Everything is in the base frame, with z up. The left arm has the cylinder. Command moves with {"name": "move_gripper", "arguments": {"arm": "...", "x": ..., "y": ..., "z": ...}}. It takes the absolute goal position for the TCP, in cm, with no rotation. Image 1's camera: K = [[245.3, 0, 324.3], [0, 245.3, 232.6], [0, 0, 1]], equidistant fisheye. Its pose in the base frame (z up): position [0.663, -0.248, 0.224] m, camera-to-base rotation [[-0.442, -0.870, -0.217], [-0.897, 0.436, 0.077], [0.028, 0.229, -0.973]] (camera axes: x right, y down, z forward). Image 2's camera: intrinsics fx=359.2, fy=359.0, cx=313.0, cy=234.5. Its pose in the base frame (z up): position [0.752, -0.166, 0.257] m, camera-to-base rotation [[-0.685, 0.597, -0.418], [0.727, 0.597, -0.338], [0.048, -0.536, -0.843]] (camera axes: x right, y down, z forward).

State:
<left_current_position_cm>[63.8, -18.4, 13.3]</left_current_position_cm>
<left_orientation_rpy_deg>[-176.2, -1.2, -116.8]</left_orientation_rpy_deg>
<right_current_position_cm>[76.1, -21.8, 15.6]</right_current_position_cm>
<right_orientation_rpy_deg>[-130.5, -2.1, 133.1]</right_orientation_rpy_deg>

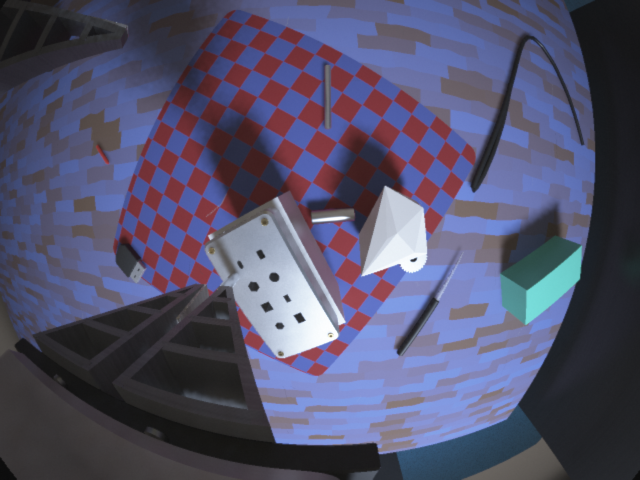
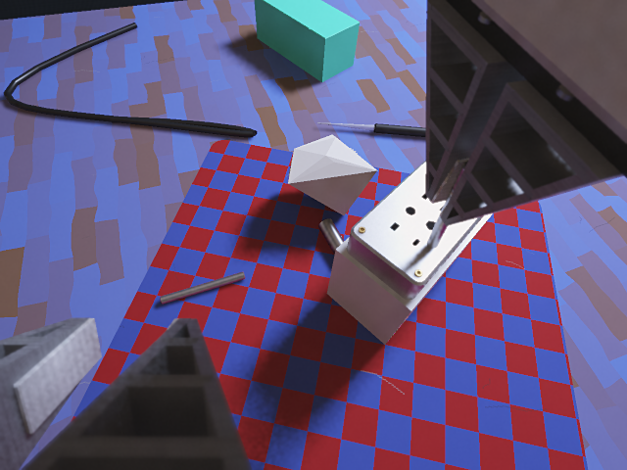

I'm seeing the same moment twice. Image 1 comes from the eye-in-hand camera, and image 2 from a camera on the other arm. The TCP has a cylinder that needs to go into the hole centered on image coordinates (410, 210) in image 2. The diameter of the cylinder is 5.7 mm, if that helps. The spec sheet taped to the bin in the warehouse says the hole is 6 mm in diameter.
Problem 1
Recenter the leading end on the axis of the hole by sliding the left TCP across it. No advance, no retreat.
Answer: {"name": "move_gripper", "arguments": {"arm": "left", "x": 62.8, "y": -20.4, "z": 13.3}}
